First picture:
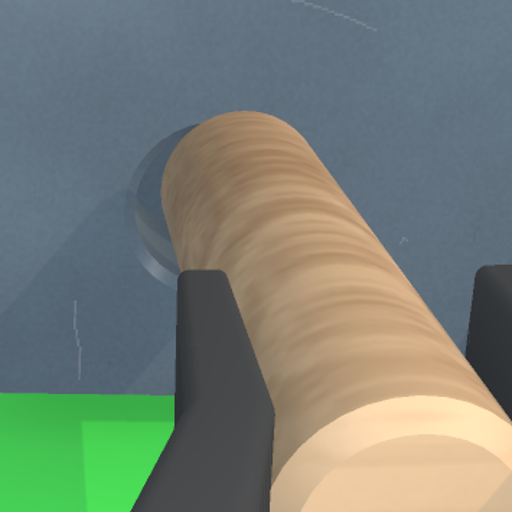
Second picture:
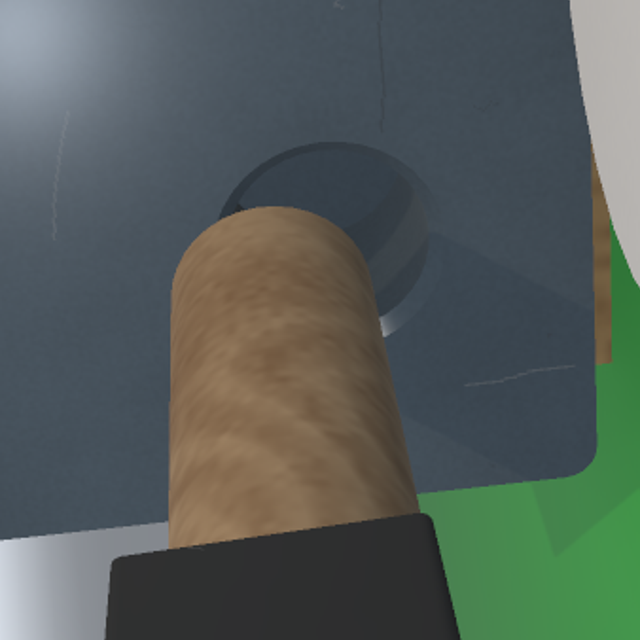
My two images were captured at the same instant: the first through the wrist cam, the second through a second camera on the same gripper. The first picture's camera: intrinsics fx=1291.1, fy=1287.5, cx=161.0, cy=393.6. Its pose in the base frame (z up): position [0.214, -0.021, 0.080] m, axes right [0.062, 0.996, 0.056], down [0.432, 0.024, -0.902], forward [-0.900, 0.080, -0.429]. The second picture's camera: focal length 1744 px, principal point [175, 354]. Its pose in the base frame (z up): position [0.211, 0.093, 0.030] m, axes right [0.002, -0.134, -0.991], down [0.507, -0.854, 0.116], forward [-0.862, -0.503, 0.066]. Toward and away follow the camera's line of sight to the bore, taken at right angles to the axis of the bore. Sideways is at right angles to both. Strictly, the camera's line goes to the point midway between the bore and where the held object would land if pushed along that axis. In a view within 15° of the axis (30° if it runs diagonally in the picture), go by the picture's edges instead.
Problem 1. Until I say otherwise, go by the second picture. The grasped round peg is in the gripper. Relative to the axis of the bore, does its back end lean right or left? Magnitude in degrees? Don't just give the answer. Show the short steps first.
Tip at [270, 289]
30 mm back along its center line: [285, 437]
If it were straight, that would be at [286, 437]
The difference has a component of 0.7 px left
At about 10.83 px/mm, that's 0.7 / 10.83 = 0.1 mm
Its back end leans asin(0.1 / 30) = 0° that way
So: 0 degrees

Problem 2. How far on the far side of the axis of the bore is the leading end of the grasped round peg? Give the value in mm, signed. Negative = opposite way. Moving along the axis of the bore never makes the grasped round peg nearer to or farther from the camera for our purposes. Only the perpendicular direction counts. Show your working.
The second picture: tip at [270, 289], bore at [329, 250]
The first picture: tip at [238, 186], bore at [215, 211]
Let g be the gap along the axis, d the offset away from the second picture's camera, and s the offset to the right in the second picture
s ≈ -6.9 mm
In the second picture it looks 3.1 mm out along the axis: 0.44 g + 0.9 d + 0.04 s = 3.1
In the first picture it looks -1.9 mm out along the axis: 0.33 g - 0.38 d + 0.87 s = -1.9
Solving: g = 10.7 mm, d = -1.5 mm
So: -1.5
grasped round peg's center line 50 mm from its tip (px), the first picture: [308, 329]
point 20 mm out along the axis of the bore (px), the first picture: [233, 258]
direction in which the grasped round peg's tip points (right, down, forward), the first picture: [-0.08, -0.43, 0.90]
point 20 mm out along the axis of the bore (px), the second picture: [343, 334]
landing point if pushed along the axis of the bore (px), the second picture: [266, 246]
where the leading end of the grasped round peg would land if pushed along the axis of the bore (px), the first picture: [228, 165]
